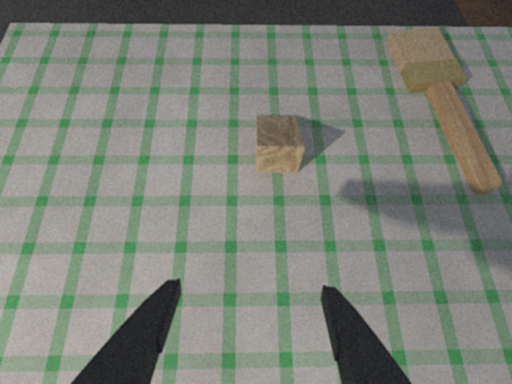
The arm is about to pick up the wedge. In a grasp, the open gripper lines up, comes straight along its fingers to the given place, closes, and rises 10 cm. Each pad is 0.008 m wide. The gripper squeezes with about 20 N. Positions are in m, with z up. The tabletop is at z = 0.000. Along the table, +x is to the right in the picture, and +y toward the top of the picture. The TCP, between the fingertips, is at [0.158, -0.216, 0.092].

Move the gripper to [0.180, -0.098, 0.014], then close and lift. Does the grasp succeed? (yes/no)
yes

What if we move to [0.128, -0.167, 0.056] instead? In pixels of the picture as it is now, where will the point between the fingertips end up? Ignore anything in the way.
[202, 210]

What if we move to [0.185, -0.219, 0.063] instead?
[304, 302]
